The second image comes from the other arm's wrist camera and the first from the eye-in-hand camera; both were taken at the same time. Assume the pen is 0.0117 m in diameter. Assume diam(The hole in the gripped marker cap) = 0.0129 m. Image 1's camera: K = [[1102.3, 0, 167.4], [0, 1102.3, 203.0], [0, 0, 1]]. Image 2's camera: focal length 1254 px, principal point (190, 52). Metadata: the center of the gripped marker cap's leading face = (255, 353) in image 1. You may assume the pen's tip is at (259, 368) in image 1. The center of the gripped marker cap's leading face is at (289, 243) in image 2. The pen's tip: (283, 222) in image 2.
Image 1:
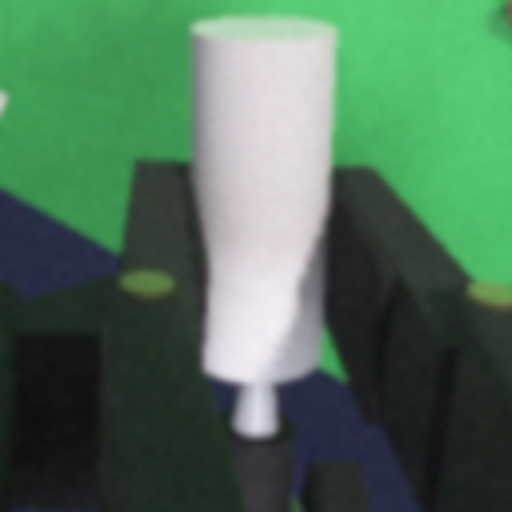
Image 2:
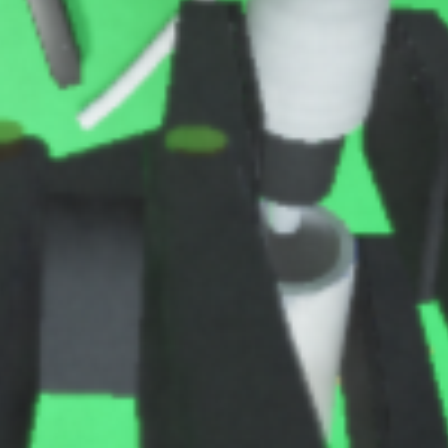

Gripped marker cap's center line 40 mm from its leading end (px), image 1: (263, 42)
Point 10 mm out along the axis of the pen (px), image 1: (265, 297)
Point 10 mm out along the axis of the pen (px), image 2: (275, 276)
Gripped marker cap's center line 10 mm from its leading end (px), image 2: (284, 295)
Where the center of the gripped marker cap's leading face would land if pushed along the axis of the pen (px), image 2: (291, 229)
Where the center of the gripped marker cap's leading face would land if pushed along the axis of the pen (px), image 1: (253, 372)

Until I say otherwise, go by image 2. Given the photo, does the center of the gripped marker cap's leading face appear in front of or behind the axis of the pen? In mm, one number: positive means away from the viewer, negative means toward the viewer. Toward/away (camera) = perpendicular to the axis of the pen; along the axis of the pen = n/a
-0.8

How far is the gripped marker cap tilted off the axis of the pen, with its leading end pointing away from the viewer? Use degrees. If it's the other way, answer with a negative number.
-1

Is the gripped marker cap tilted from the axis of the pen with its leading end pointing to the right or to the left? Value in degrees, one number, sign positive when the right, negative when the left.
-3

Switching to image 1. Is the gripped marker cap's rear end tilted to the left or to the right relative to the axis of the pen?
Left

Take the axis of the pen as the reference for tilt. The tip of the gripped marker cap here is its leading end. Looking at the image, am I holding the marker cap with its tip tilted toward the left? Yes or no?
No

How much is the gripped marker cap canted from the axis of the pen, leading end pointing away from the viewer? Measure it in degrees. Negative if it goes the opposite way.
0
